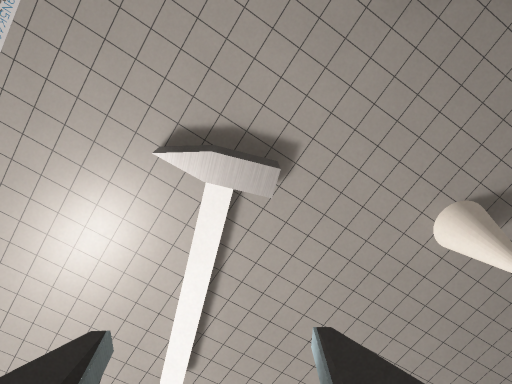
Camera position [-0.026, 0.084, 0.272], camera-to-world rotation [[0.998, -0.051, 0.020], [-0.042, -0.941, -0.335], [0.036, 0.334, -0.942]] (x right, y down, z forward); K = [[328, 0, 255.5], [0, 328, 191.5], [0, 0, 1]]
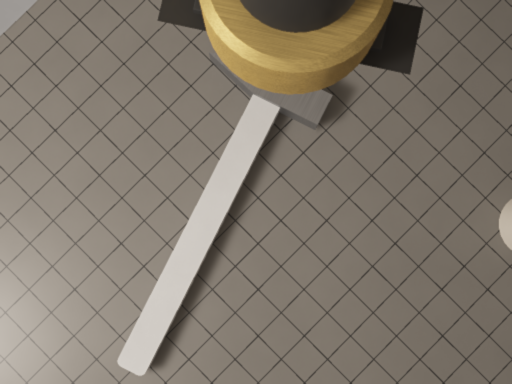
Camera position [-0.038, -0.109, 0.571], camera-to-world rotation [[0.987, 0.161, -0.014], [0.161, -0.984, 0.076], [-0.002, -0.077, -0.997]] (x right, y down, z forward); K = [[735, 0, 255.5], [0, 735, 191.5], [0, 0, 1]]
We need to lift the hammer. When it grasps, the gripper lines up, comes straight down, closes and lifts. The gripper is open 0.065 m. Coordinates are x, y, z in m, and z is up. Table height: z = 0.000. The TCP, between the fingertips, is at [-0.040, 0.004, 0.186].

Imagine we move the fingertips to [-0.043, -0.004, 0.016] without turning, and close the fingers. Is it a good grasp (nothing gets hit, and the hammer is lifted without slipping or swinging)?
No.

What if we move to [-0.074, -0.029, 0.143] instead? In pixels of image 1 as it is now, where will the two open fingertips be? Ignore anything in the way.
[88, 329] and [224, 327]

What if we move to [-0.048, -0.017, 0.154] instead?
[131, 324] and [279, 321]
